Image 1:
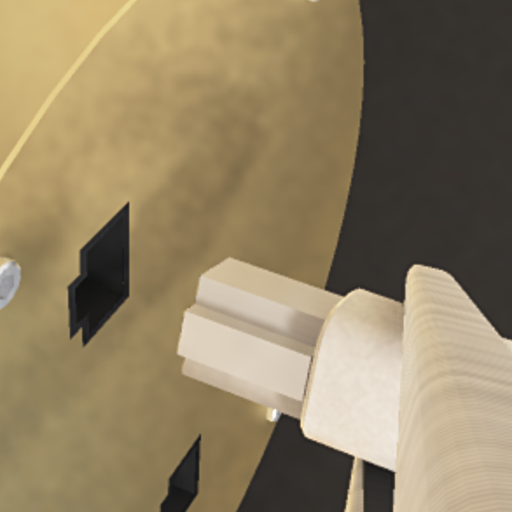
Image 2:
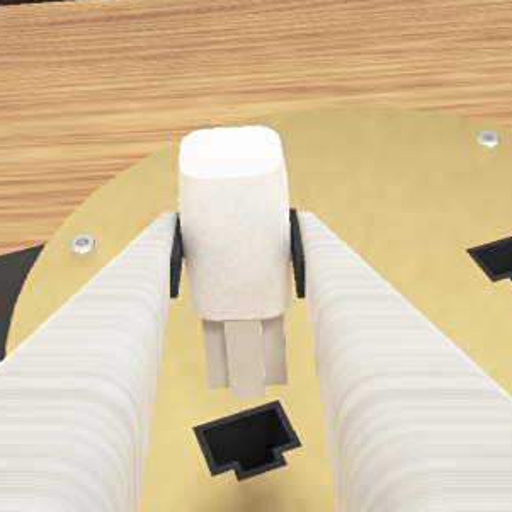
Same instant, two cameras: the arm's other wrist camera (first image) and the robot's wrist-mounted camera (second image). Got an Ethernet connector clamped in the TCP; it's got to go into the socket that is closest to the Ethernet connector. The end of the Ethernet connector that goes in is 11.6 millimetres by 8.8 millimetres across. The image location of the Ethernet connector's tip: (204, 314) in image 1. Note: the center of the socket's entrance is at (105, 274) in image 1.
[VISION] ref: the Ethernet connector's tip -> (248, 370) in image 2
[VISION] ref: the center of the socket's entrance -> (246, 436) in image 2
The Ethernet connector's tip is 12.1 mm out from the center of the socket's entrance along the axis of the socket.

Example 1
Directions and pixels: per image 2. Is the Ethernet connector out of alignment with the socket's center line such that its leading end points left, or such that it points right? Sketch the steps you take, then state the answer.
Leading end at (248, 370)
30 mm back along its center line: (234, 205)
If it were straight, that would be at (242, 202)
The difference has a component of 7.7 px left
At about 7.2 px/mm, that's 7.7 / 7.2 = 1.1 mm
Its rear end leans asin(1.1 / 30) = 2° that way, so its leading end points right
Final answer: right

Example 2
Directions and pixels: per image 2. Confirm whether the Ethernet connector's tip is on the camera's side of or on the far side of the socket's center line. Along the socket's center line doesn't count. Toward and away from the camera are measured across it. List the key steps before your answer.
Image 2: leading end at (248, 370), socket at (246, 436)
Image 1: leading end at (204, 314), socket at (105, 274)
Let g be the gap along the axis, d the offset away from image 2's camera, and s the offset to the right in image 2
s ≈ 0.6 mm
In image 2 it looks 8.8 mm out along the axis: 0.67 g + 0.74 d = 8.8
In image 1 it looks 11.5 mm out along the axis: 0.91 g + 0.36 d + 0.2 s = 11.5
Solving: g = 12.2 mm, d = 0.9 mm
Final answer: far side

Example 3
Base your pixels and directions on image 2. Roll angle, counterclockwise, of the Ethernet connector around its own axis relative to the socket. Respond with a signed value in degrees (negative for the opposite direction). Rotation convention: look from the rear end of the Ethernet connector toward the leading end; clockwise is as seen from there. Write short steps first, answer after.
Across its leading end, its midline runs from (209, 372) to (287, 368)
Matched to the socket, that would run from (211, 382) to (284, 357)
So it's rolled about 20° clockwise
Final answer: -20

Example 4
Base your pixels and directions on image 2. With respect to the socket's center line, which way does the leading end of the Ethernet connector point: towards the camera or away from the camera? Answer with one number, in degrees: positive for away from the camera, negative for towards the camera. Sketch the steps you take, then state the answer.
If it were straight, the Ethernet connector would be seen about 45° from end-on
It's seen about 44° from end-on
Its rear end leans 45 - 44 = 1° towards the camera, so its leading end points away from the camera
Final answer: 1
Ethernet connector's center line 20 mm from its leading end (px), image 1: (372, 375)
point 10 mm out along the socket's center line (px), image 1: (184, 305)
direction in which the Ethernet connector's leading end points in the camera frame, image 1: [-0.92, -0.26, 0.29]
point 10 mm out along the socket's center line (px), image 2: (244, 385)
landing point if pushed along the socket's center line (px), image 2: (250, 431)
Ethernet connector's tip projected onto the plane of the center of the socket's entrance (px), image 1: (109, 276)

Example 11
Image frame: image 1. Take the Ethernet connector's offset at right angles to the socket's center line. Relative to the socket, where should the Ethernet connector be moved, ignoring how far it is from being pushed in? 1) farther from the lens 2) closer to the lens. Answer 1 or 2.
2

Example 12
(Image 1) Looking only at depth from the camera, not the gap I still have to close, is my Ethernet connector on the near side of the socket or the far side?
It's on the far side.
